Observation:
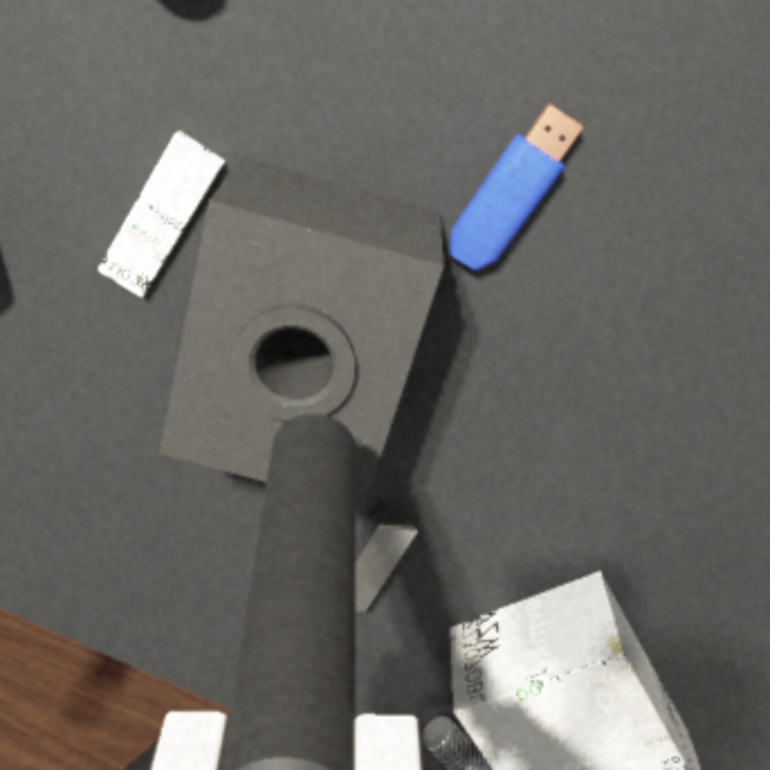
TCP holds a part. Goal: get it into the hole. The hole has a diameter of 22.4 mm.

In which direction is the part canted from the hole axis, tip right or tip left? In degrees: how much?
4 deg left
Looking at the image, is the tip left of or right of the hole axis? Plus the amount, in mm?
10.8 mm right
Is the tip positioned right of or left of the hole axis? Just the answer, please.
right
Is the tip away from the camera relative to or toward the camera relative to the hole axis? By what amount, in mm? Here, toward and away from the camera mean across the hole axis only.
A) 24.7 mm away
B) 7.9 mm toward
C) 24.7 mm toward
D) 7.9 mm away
D
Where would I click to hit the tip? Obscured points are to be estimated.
x=314, y=446
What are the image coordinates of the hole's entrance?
x=293, y=366
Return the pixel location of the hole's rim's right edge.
x=331, y=376
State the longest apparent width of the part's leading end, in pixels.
68
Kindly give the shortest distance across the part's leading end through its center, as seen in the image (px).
58
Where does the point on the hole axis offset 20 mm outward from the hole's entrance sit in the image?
x=283, y=399
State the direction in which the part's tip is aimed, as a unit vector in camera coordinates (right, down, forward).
[0.00, -0.46, 0.89]
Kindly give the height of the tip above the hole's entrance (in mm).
25.9
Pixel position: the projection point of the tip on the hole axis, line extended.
x=280, y=410
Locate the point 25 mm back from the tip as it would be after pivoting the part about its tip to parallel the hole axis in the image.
x=303, y=500
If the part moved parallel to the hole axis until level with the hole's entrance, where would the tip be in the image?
x=324, y=399
